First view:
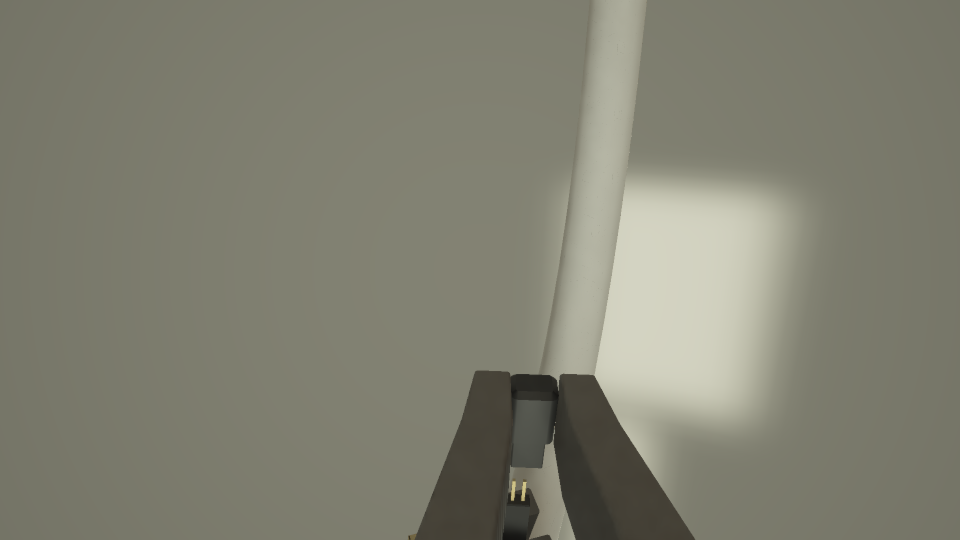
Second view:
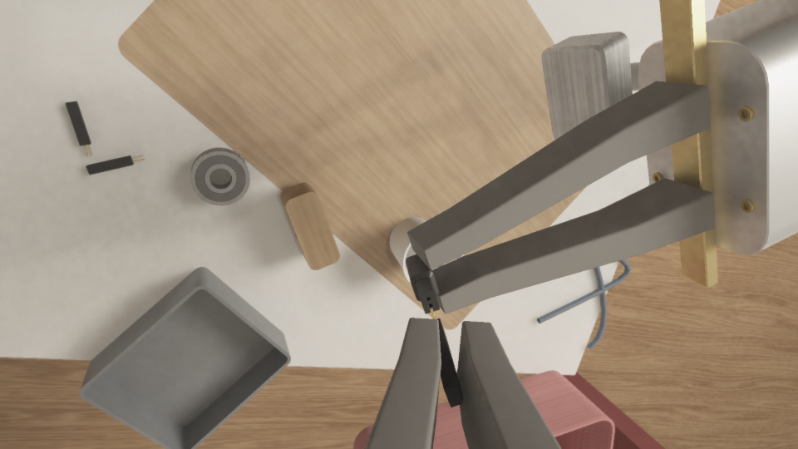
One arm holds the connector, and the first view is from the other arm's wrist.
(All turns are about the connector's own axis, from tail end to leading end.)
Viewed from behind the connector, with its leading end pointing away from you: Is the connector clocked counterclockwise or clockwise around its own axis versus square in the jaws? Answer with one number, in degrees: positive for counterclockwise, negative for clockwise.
21
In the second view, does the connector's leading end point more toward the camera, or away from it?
Away
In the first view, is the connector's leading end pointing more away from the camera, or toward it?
Toward
